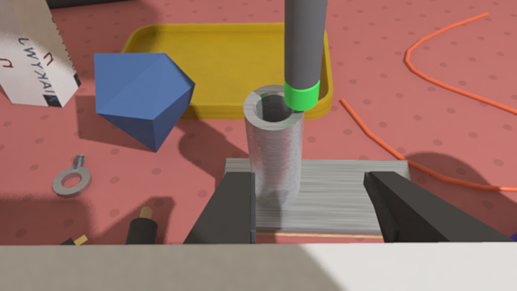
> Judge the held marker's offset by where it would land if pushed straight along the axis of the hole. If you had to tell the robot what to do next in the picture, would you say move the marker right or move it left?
I'd say move it left.
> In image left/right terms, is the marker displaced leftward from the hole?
No
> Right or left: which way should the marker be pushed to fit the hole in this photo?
It should be pushed to the left.
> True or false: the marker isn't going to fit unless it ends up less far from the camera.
True
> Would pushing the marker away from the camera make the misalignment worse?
Yes
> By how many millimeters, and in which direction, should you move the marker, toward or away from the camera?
1 mm toward the camera
